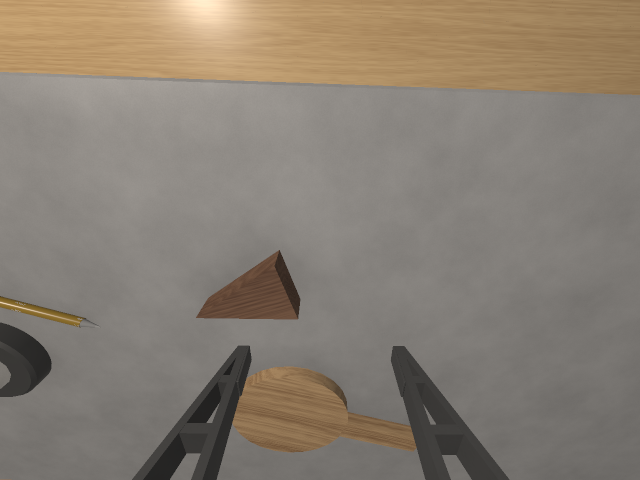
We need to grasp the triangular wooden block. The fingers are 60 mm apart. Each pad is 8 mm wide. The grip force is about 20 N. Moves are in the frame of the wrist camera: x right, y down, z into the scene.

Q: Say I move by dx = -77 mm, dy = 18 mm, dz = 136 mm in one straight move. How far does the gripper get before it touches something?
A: About 132 mm

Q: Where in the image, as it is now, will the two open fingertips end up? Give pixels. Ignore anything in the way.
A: [205, 310] and [269, 310]

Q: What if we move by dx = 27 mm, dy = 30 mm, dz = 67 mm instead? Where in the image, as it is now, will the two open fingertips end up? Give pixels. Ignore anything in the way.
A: [316, 355] and [405, 355]

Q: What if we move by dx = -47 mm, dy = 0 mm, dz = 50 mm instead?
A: [195, 318] and [292, 318]

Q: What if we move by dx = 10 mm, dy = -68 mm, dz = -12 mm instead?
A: [270, 187] and [426, 187]

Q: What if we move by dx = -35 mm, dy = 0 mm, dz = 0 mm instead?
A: [167, 352] and [308, 353]

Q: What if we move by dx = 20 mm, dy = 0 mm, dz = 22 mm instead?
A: [301, 334] and [419, 334]

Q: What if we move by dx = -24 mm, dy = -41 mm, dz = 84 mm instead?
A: [247, 249] and [328, 249]

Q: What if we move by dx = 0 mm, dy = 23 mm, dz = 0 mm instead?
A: [251, 407] and [391, 407]

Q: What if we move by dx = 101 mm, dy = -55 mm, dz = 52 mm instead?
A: [436, 229] and [533, 229]
